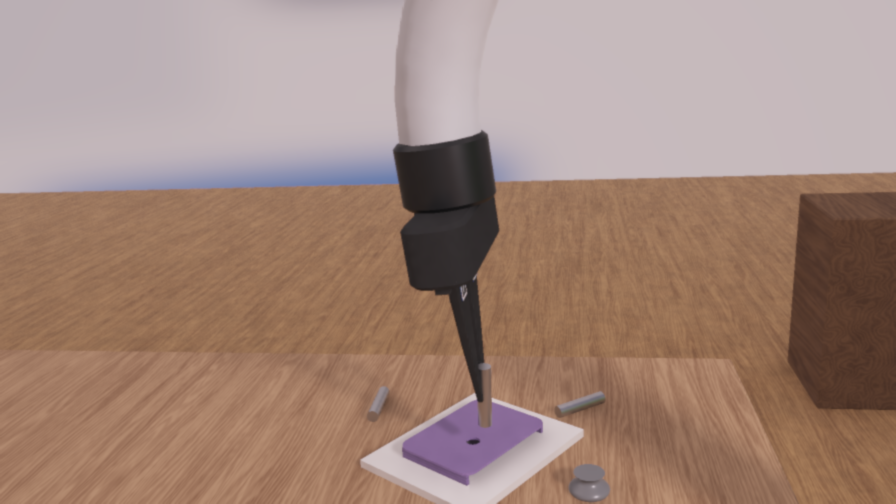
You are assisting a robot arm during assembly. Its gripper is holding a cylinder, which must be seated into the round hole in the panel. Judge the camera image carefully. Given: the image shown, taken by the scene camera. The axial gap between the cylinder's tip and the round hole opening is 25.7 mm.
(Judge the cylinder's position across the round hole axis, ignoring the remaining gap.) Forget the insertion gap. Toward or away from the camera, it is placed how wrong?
Too much toward the camera

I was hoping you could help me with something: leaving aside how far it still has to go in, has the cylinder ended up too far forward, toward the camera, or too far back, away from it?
forward

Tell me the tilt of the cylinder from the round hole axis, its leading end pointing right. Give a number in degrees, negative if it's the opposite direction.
-1

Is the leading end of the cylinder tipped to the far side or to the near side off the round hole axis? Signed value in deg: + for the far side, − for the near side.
+3

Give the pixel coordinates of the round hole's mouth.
(473, 441)

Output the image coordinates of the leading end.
(485, 424)

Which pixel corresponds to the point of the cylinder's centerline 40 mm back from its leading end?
(484, 377)

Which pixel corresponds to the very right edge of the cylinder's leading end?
(492, 423)

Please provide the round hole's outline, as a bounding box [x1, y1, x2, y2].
[465, 437, 480, 444]

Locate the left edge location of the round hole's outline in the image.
(465, 441)

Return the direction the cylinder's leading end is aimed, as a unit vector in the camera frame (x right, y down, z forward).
[0.03, 0.95, 0.32]

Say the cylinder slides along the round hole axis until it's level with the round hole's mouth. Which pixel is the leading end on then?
(486, 453)

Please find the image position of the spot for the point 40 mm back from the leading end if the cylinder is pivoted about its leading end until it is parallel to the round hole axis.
(482, 376)
